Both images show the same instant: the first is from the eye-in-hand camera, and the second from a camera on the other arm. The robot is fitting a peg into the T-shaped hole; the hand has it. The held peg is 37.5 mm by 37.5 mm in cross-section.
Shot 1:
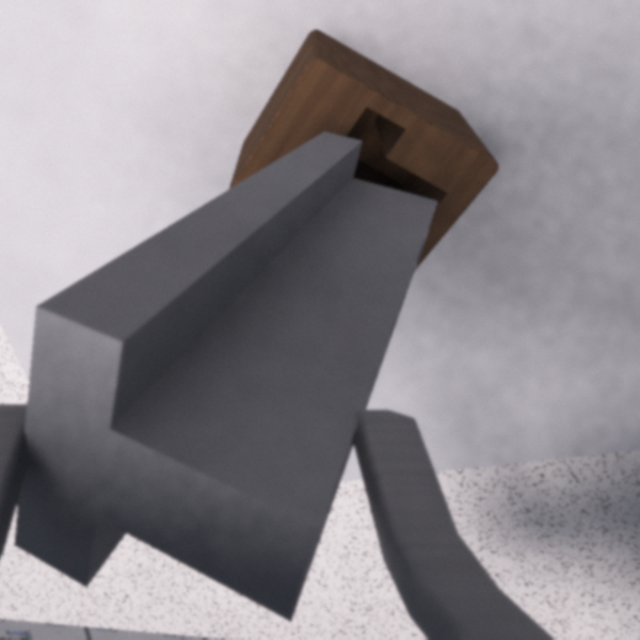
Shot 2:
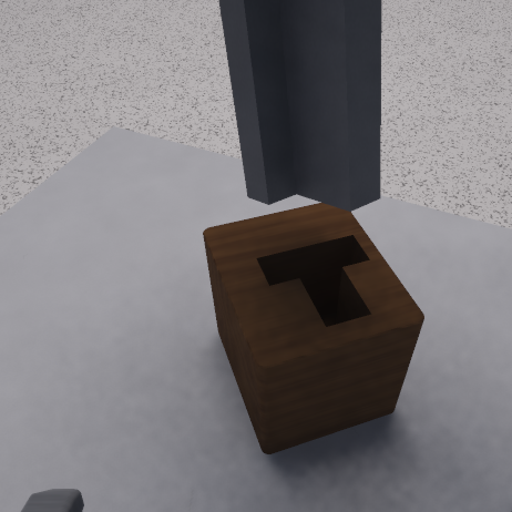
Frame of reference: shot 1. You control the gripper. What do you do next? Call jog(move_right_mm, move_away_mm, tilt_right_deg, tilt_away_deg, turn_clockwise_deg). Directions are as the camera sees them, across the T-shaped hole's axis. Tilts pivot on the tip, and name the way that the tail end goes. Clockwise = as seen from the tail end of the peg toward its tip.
jog(5.8, 7.8, 12, 12, 20)
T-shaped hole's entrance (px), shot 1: (382,184)
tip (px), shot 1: (369,204)
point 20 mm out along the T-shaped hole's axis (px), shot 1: (388,206)
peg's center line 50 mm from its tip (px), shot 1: (332,255)
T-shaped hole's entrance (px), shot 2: (326,281)
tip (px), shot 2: (324,192)
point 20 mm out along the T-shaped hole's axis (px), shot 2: (329,239)
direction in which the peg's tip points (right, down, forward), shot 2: [0.09, 0.82, 0.57]
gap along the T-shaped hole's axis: 32.4 mm
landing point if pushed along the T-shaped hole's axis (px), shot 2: (319,263)
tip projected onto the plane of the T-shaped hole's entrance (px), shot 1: (361,167)
